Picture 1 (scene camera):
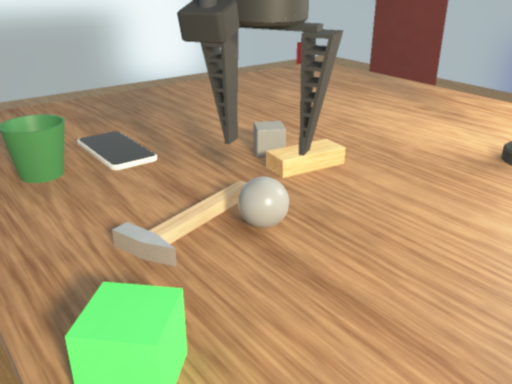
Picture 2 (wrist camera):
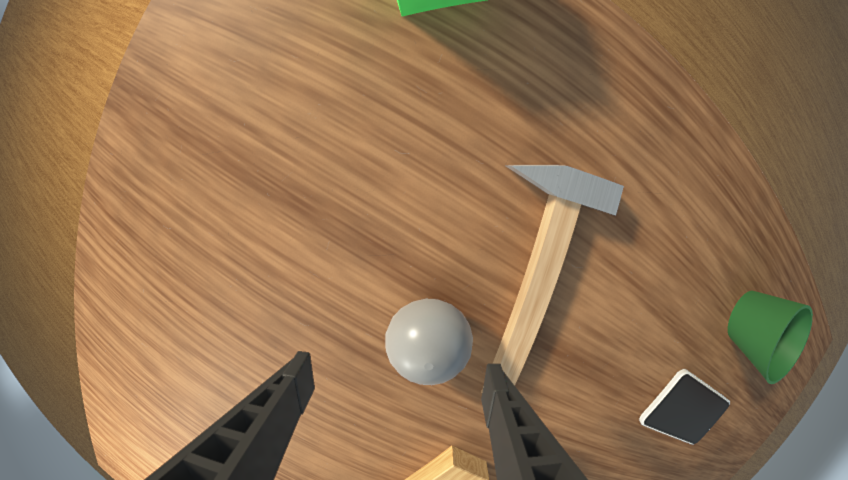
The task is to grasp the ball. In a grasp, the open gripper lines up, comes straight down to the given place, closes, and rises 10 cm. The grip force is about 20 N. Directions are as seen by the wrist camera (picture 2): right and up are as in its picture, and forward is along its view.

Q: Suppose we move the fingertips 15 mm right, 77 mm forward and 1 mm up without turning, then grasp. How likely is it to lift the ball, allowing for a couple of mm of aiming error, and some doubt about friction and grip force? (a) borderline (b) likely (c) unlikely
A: b

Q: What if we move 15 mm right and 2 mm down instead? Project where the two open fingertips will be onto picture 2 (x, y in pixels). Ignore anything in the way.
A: [345, 377] and [516, 383]

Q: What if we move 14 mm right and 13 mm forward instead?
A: [348, 363] and [507, 369]

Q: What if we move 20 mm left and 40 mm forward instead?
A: [300, 342] and [434, 353]

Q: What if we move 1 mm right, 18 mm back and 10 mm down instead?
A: [303, 408] and [492, 421]

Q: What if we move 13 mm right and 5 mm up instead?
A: [340, 362] and [513, 369]

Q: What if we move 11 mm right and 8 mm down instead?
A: [337, 390] and [506, 397]

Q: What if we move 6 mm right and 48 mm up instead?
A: [321, 263] and [501, 272]

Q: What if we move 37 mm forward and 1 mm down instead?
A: [333, 348] and [472, 357]
